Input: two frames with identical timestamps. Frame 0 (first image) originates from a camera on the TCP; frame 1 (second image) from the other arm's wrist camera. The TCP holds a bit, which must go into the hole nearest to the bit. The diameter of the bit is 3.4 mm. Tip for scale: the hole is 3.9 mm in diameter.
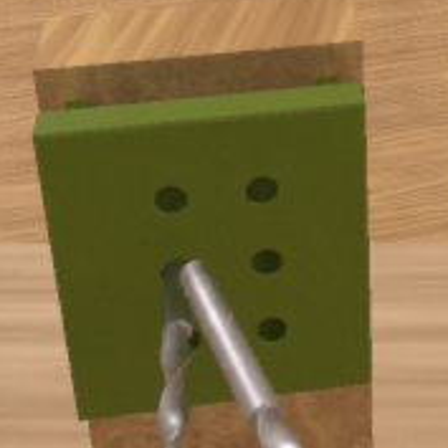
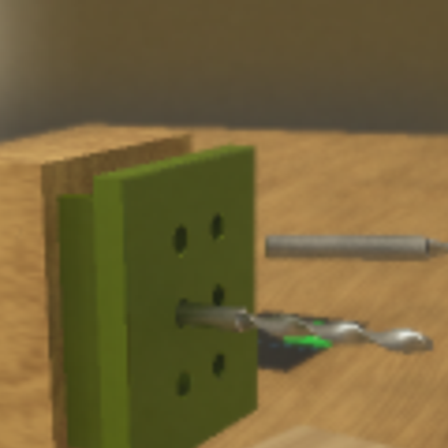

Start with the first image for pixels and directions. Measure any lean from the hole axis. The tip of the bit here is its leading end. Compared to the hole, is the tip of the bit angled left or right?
Left.
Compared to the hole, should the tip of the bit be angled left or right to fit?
Right.
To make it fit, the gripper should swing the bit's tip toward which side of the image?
Right
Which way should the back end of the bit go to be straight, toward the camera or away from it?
Away from the camera, by 2.7°.
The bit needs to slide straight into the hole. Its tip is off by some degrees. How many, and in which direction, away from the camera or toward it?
2.7 degrees, away from the camera.
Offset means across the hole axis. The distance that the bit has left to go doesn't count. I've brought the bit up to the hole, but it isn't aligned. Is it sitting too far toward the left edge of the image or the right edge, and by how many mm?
The right edge, 3 mm
